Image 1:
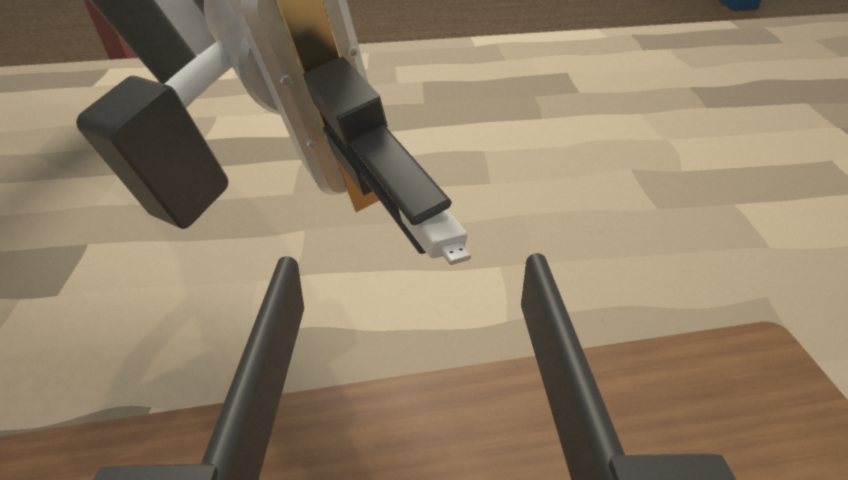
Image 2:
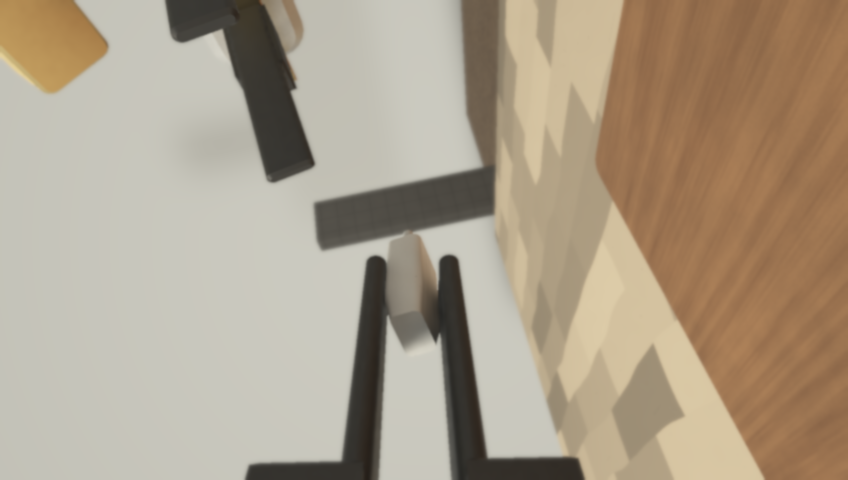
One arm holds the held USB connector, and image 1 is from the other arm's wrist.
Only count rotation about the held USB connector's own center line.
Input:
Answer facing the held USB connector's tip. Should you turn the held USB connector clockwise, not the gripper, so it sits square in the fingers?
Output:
no
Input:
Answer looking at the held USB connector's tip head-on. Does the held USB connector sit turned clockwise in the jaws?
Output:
yes
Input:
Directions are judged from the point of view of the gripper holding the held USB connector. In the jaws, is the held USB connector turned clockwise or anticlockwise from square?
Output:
anticlockwise
